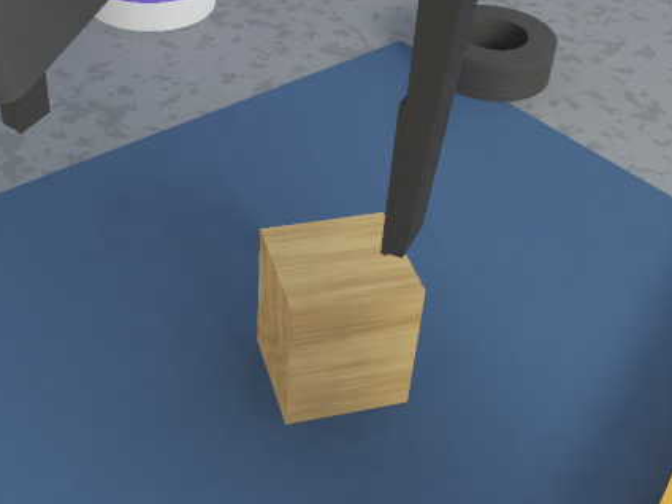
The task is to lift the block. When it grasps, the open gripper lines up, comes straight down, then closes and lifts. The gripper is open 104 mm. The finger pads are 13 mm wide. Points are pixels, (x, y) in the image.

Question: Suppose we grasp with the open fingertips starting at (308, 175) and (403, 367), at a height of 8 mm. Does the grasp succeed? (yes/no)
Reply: no
